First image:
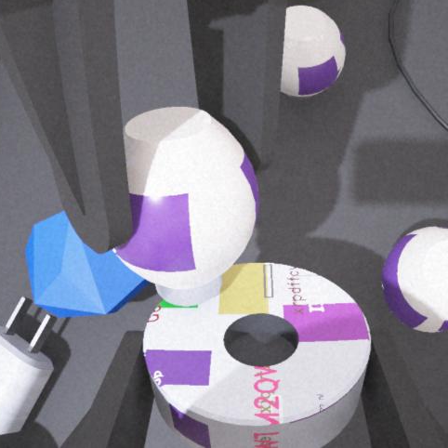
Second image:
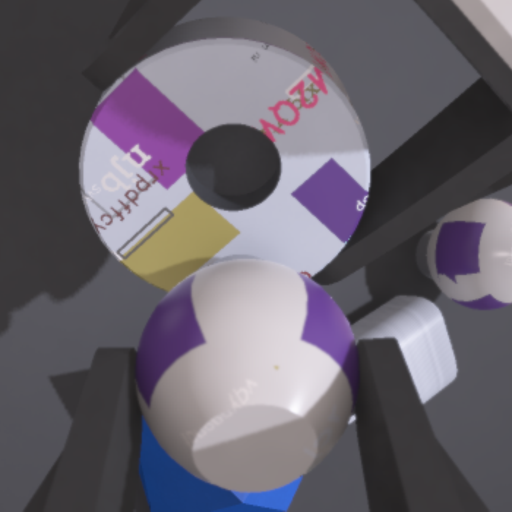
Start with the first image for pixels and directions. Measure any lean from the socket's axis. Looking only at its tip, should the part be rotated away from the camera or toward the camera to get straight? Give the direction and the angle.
Toward the camera, 2°
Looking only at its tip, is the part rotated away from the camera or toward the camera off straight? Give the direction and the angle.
Away from the camera, 2°
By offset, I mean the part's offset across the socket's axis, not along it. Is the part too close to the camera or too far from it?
Too far
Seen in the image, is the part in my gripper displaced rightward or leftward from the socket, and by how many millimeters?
Leftward, 15.2 mm
